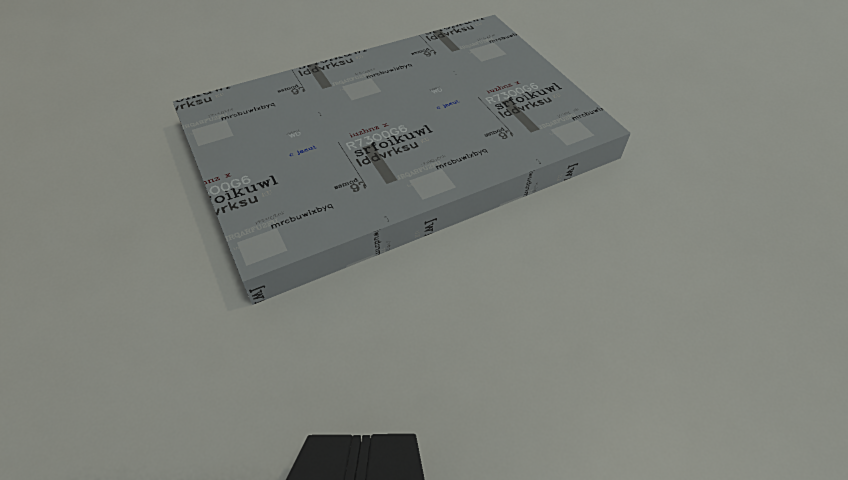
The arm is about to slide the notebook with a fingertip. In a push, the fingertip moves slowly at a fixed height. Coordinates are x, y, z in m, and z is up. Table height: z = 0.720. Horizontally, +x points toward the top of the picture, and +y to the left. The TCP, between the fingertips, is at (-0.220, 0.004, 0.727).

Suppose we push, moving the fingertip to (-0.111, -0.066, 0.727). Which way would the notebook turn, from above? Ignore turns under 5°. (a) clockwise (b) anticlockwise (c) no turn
b

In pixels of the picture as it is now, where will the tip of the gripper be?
(593, 130)

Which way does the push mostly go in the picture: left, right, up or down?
up

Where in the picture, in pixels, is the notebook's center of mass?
(398, 130)

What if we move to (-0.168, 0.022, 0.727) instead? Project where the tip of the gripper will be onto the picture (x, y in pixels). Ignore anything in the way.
(306, 265)

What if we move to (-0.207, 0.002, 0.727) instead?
(375, 404)
